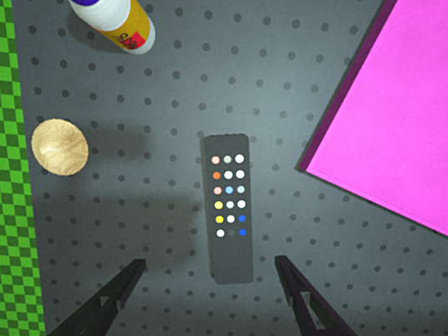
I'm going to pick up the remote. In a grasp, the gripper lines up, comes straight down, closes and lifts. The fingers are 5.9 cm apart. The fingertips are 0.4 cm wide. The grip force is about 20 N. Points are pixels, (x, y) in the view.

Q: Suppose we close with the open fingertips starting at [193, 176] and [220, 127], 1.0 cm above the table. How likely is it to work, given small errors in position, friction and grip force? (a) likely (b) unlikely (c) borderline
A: b
